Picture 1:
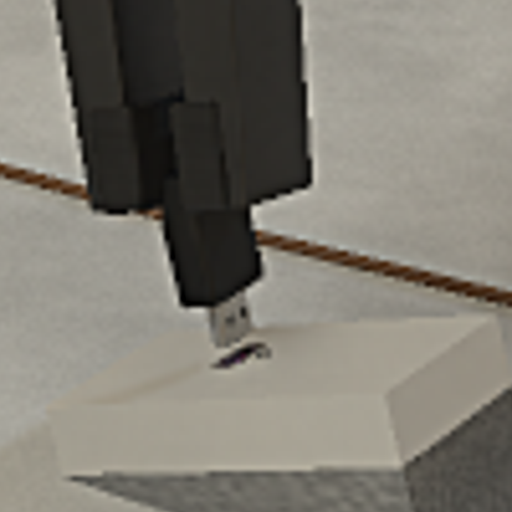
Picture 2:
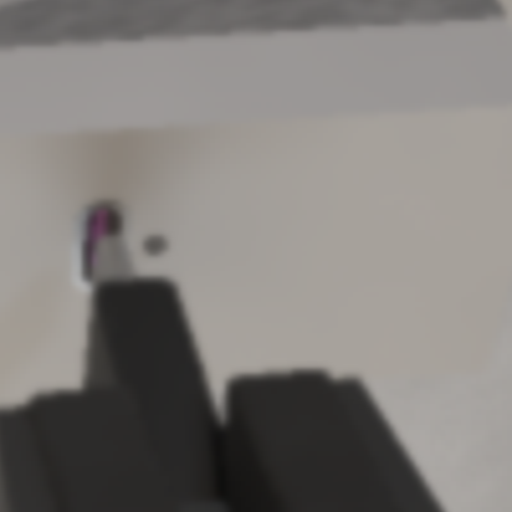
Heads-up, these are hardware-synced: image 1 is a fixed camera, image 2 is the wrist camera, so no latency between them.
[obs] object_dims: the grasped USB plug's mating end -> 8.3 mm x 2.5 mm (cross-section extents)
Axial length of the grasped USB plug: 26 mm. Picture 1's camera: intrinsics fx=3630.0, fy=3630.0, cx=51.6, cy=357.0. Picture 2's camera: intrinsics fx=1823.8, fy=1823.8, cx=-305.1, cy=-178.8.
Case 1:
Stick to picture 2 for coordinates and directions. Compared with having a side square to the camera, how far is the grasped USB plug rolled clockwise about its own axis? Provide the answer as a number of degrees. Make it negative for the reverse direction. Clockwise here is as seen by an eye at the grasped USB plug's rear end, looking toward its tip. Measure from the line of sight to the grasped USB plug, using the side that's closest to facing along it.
14.8
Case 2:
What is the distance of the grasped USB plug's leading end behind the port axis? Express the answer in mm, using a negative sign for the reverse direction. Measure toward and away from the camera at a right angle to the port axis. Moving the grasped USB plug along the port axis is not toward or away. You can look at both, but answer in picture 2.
0.0
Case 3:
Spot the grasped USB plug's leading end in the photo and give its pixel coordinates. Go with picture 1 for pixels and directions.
x=234, y=339
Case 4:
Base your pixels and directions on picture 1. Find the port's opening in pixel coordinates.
x=238, y=355
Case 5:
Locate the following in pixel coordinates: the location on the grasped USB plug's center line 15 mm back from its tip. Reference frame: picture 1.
x=210, y=237
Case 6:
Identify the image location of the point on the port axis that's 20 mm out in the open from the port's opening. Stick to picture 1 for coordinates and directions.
x=206, y=220
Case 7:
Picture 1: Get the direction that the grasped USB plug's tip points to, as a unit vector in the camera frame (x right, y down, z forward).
[0.24, 0.94, 0.25]
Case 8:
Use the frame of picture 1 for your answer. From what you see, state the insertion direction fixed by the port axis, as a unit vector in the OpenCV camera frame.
[0.24, 0.94, 0.25]
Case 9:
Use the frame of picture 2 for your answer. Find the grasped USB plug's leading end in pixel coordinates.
x=107, y=269
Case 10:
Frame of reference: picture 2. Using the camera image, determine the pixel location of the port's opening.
x=101, y=246
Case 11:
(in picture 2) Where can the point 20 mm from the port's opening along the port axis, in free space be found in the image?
x=159, y=451
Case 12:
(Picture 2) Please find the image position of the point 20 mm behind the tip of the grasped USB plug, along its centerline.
x=168, y=479
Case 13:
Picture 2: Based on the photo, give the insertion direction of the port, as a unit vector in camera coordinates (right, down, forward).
[-0.03, -0.55, 0.84]
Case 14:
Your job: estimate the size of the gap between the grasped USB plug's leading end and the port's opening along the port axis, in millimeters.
2.4 mm
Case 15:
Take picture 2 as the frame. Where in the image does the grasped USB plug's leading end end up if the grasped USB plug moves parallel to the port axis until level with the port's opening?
x=101, y=246
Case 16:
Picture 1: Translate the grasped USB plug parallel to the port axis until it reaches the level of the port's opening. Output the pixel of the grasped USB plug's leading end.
x=238, y=355
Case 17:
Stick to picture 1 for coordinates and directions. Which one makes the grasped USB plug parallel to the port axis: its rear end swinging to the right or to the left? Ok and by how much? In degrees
0.0°
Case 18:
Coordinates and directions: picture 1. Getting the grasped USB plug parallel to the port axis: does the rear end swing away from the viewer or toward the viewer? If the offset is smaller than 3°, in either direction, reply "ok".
ok
